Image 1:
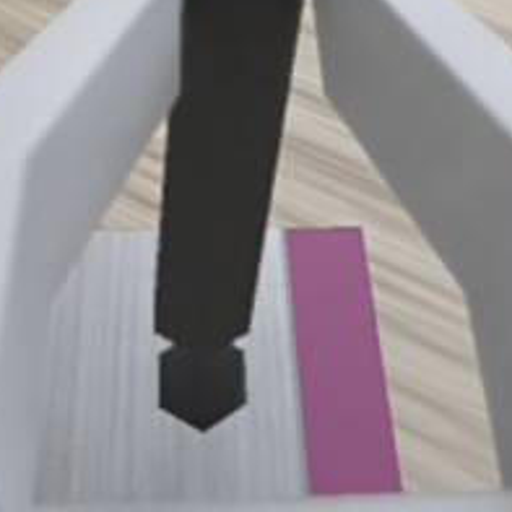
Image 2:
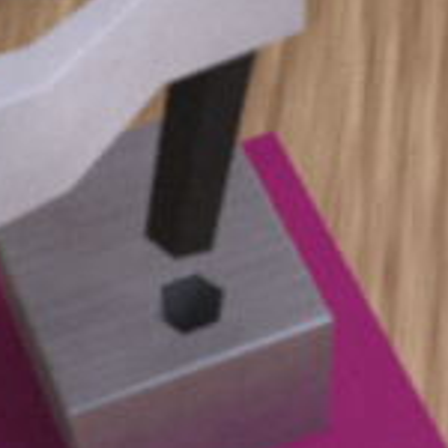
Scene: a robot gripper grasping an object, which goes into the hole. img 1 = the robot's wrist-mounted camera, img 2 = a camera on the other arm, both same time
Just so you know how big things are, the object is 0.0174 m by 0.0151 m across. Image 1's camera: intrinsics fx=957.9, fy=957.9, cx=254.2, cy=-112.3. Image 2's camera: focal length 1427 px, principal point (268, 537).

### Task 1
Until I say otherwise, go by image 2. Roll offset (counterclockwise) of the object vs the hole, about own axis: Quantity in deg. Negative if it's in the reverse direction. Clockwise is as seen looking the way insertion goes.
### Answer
-1
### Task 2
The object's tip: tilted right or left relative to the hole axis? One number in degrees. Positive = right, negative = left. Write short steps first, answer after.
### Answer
Tip at (180, 231)
30 mm back along its center line: (198, 137)
If it were straight, that would be at (169, 137)
The difference has a component of 28.2 px right
At about 5.0 px/mm, that's 28.2 / 5.0 = 5.6 mm
Its tail end leans asin(5.6 / 30) = 11° that way, so its tip points left
Answer: -11
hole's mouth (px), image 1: (202, 378)
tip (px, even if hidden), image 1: (200, 312)
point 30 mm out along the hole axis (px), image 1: (206, 300)
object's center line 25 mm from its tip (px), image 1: (213, 205)
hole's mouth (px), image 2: (188, 302)
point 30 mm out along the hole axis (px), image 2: (179, 221)
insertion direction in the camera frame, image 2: [0.01, 0.43, 0.90]
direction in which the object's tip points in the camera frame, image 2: [-0.17, 0.44, 0.88]
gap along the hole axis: 25.5 mm
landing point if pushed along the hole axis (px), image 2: (188, 299)
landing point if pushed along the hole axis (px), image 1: (197, 377)
